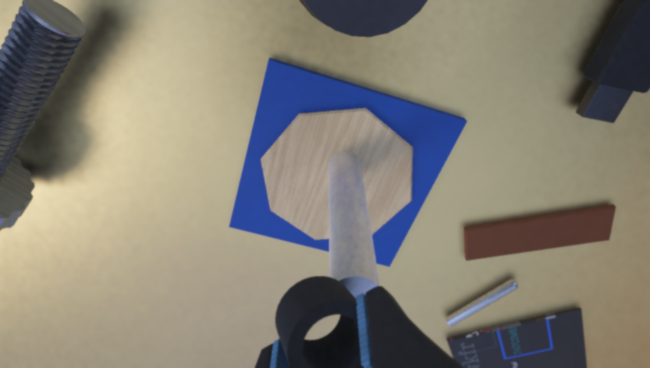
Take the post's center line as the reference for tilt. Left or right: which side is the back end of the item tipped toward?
Right
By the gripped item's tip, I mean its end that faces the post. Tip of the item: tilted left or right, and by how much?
Left by 19°
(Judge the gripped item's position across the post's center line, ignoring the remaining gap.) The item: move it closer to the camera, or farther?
Closer
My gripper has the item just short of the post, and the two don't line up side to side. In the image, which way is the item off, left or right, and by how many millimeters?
Left, 9 mm
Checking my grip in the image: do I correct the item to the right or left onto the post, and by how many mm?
Right, 9 mm
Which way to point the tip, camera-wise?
Toward the camera.
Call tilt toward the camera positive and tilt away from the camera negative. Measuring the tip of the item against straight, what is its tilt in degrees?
-21°
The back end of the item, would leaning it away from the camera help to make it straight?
Yes
